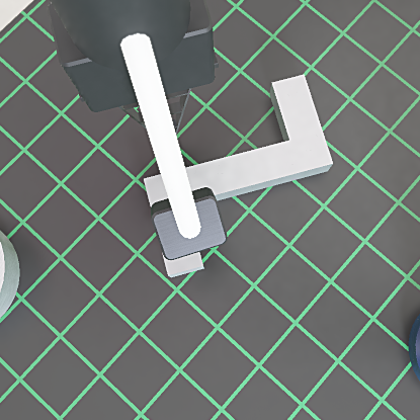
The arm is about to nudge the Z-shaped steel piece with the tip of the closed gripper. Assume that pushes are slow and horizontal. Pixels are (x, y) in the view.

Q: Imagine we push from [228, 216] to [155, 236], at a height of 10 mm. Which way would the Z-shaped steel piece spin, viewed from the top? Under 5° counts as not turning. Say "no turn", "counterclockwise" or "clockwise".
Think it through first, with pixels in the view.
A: In the view, it goes mostly left.
The center of mass is at [238, 174].
The push's line passes below the center of mass.
Pushing left, below the center of mass, turns it clockwise.
Answer: clockwise
